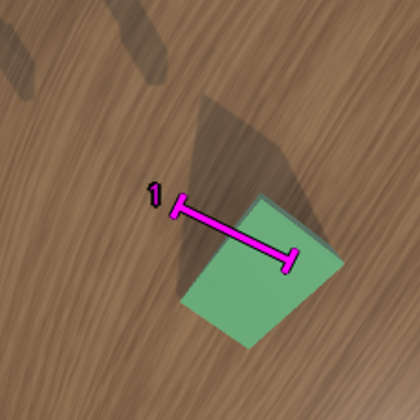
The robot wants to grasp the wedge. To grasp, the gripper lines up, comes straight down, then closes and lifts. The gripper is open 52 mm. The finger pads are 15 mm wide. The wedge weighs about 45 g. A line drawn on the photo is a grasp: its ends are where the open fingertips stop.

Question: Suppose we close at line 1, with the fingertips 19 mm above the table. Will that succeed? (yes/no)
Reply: no
